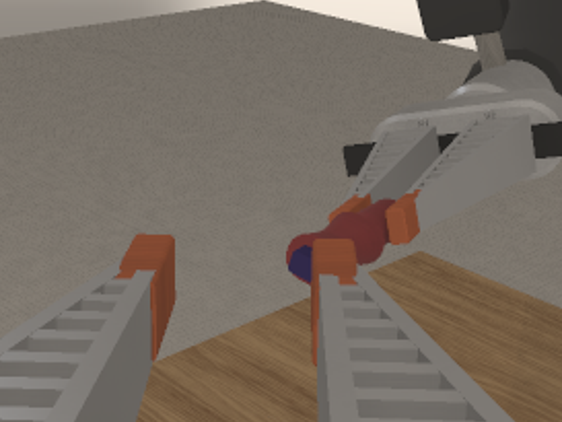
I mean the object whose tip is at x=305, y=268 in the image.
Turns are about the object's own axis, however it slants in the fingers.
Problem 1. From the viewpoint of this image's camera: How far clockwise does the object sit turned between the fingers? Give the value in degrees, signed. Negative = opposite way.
29.7
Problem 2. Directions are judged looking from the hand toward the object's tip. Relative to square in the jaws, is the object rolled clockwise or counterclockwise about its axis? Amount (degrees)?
29.7° counterclockwise
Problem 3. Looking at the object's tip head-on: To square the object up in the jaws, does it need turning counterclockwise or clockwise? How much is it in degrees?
29.7° counterclockwise
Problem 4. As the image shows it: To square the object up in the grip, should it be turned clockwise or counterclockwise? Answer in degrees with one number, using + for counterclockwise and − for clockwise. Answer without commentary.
29.7
